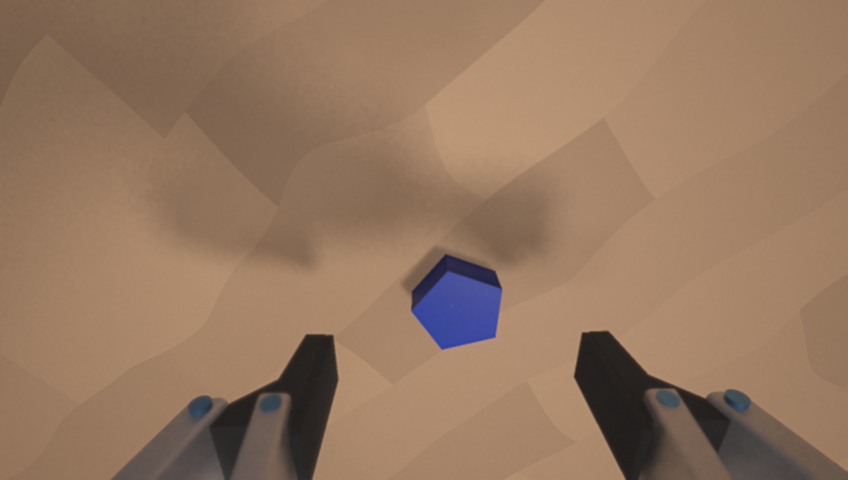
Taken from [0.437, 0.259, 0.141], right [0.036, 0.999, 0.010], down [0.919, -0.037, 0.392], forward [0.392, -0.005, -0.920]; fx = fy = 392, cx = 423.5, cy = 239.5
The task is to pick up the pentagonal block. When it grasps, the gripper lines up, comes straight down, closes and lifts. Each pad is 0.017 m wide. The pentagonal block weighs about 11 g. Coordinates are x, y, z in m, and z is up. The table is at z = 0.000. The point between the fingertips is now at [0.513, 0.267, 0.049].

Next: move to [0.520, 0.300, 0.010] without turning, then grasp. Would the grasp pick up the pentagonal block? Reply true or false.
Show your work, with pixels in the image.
Open fingertips: [445, 300] and [624, 298]
Their height above the table: 0.010 m
Way in: a finger hits the pentagonal block at [444, 325].
Answer: false
